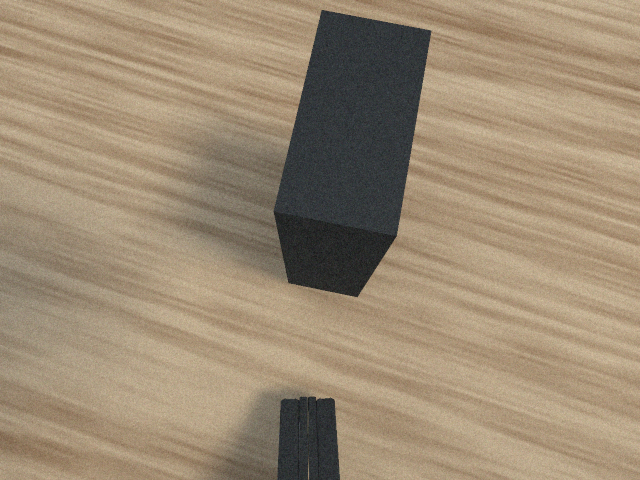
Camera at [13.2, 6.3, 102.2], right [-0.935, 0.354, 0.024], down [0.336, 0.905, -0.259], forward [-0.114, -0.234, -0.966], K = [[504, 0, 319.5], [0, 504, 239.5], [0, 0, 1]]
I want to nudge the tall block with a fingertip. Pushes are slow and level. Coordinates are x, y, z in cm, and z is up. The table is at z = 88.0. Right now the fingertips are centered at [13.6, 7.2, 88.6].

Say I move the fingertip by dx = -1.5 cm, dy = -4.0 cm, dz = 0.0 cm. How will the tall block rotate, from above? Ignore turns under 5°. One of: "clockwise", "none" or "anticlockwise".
clockwise

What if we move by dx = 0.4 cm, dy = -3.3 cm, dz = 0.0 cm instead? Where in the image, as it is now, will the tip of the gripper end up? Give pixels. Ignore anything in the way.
[251, 298]

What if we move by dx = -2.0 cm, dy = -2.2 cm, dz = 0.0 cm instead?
[350, 306]

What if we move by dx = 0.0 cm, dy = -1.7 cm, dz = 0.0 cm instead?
[285, 352]
